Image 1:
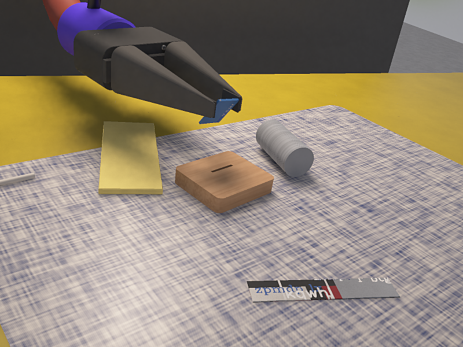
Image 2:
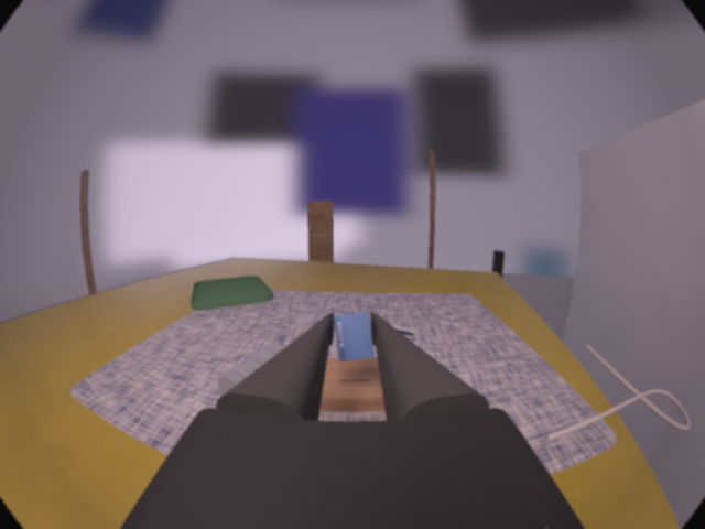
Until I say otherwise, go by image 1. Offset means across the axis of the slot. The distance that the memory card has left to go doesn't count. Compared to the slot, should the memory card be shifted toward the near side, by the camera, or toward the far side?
Toward the near side, 16.5 mm.

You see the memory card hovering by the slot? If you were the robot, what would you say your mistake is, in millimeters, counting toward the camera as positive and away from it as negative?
-16.5 mm

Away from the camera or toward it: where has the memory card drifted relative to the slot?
Away from it

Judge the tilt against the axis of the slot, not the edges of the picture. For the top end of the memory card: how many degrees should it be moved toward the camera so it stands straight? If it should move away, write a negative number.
-19°

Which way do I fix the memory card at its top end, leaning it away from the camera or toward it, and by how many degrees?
Away from the camera, 19°

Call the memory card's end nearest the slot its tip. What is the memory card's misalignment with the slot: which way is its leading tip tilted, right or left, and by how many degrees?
Left, 27 degrees

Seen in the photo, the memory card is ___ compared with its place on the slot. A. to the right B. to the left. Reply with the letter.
B

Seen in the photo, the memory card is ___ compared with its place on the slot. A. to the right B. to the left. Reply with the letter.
B

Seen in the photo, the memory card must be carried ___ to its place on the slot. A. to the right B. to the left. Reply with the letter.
A
